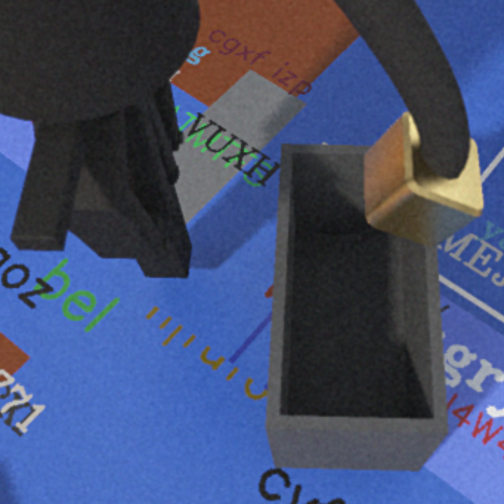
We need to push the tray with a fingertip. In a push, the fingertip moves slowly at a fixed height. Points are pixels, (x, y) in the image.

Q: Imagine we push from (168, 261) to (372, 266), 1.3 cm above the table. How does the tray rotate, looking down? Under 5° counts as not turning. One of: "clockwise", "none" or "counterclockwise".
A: clockwise
